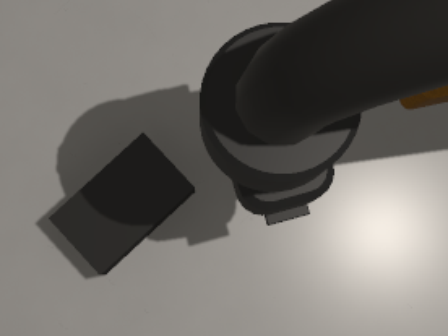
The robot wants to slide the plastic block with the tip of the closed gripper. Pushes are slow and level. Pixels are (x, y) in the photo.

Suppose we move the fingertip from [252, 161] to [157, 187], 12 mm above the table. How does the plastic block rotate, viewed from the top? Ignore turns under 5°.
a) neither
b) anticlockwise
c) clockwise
a
